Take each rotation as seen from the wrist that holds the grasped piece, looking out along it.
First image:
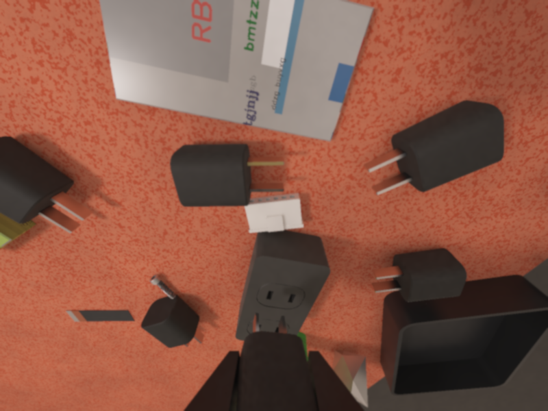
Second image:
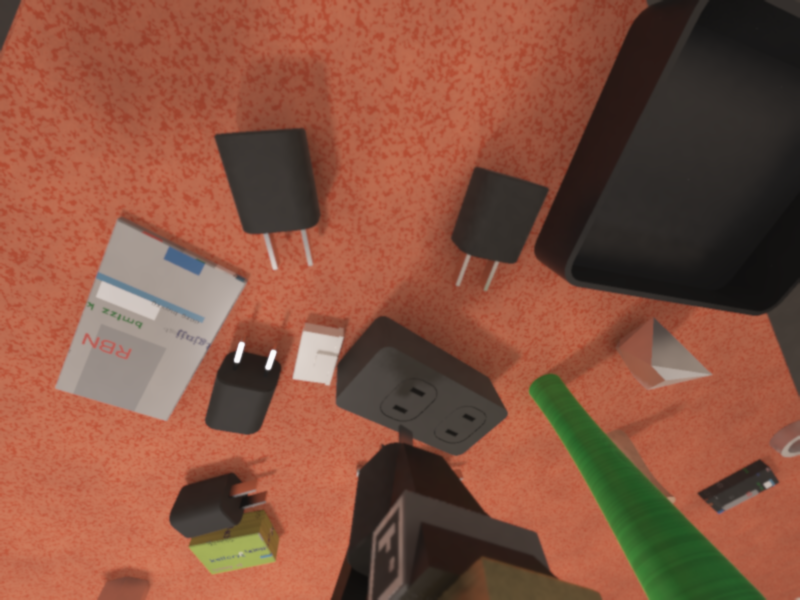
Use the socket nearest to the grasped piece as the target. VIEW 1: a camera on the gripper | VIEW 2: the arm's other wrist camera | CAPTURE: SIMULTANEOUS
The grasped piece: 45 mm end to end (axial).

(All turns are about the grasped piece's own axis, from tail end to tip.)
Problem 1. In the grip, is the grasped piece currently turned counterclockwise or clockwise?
Clockwise

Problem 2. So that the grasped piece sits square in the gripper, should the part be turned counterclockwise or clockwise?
Counterclockwise
